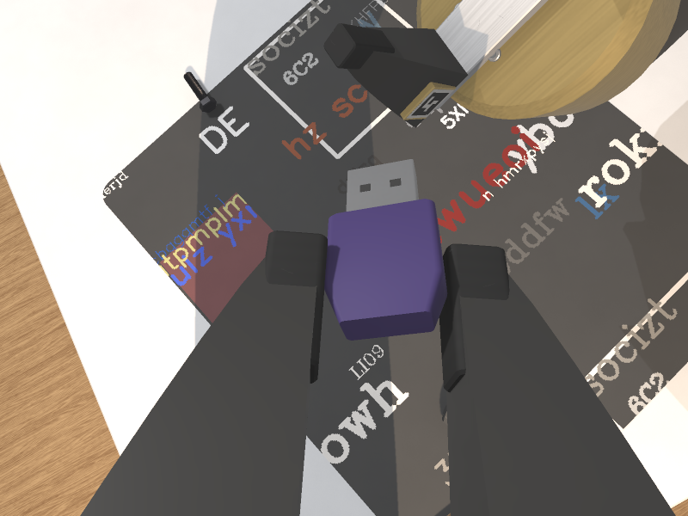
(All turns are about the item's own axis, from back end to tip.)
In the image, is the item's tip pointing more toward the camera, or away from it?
away
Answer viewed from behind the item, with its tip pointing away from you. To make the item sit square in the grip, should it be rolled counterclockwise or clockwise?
clockwise
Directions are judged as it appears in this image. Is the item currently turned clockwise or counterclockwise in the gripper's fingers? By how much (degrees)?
19 degrees counterclockwise
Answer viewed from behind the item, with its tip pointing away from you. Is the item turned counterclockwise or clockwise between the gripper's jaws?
counterclockwise
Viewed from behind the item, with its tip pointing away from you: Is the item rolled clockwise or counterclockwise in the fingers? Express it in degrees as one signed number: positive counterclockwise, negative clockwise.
19
